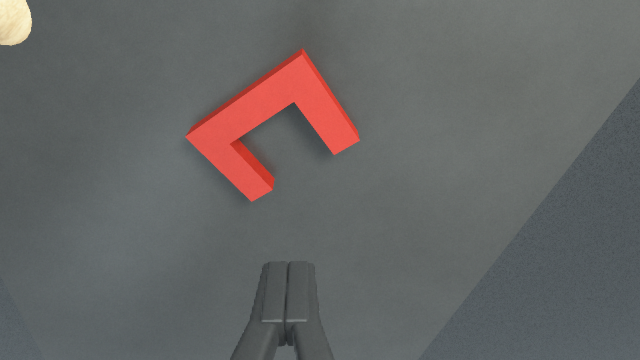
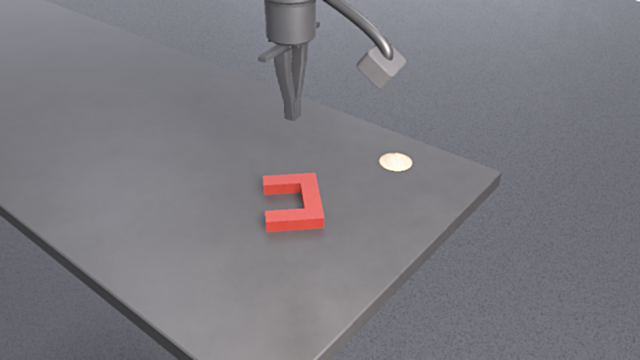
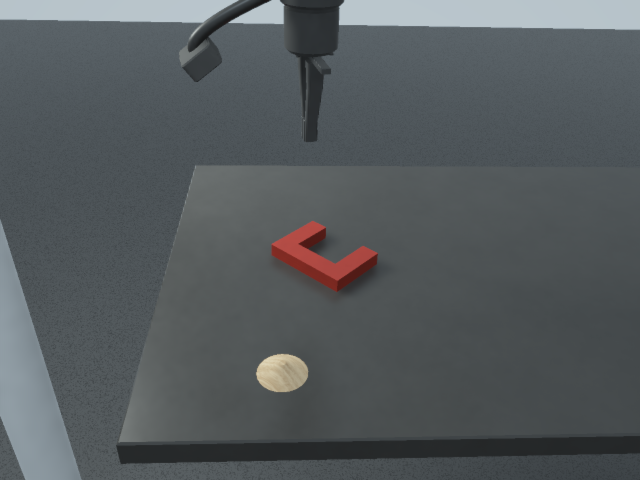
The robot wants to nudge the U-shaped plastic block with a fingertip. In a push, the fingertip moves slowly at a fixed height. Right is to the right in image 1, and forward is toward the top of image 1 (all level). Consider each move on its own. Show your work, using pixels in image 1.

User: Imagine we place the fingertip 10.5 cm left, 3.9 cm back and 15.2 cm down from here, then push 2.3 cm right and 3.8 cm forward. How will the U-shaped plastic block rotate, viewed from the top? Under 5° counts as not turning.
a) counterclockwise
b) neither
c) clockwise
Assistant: Center of mass: [268, 126]
Path: [177, 158] to [195, 116]
Looking along the push, its line passes 5.2 cm left of the center of mass.
Pushing on the left turns it clockwise.
Answer: c

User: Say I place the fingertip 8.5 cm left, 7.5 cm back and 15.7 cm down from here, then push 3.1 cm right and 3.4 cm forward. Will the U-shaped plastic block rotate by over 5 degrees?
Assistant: Center of mass: [268, 126]
Path: [211, 188] to [239, 156]
The line of the push goes through the center of mass.
That leaves almost no lever to turn it.
Answer: No
